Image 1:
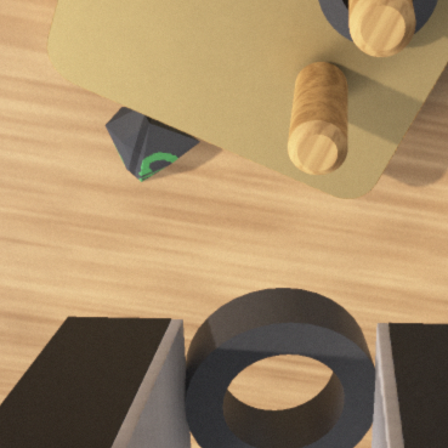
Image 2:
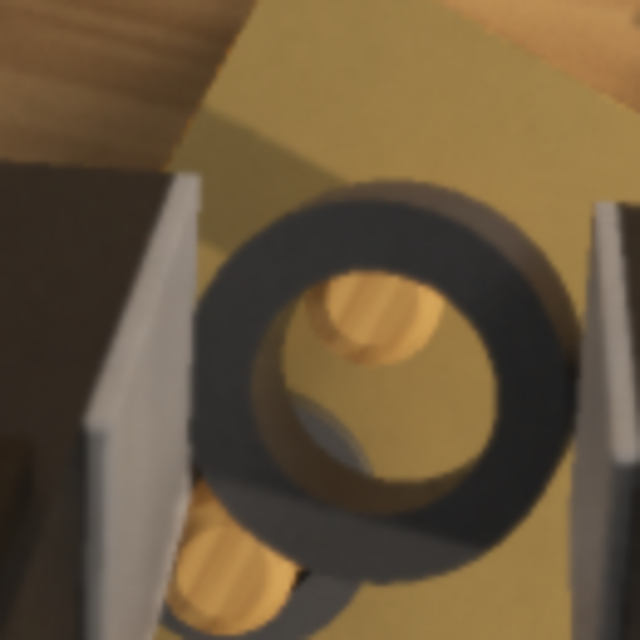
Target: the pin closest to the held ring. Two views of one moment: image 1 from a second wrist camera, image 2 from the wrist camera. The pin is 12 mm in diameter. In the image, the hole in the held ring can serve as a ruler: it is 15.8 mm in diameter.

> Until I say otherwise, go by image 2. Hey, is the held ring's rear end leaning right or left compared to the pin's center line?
left
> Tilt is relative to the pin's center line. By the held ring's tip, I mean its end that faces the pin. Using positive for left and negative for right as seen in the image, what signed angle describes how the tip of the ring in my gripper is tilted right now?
-10°
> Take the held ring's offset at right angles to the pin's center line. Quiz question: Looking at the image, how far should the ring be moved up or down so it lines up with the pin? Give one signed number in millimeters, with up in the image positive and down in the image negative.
-1.0 mm
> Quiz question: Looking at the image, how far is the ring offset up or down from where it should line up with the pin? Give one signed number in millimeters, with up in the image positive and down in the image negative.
+1.0 mm
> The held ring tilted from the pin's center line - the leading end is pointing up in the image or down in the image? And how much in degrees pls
6° up
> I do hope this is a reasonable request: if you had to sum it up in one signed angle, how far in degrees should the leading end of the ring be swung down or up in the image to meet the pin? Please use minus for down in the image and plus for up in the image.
-6°
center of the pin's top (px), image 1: (317, 153)
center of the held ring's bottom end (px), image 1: (278, 365)
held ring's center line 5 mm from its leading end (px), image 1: (281, 387)
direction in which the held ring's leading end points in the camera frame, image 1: [-0.16, -0.53, 0.83]
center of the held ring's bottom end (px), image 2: (399, 365)
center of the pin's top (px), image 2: (373, 300)
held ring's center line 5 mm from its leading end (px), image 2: (384, 381)
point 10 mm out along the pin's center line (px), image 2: (369, 310)
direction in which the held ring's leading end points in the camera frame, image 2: [0.08, -0.20, 0.98]
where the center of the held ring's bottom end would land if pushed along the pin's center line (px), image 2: (416, 288)
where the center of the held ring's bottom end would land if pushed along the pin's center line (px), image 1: (298, 158)
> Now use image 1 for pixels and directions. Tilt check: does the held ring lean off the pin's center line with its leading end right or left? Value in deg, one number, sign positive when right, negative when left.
-9
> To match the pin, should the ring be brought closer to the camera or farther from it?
Closer
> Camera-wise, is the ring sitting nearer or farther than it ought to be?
farther
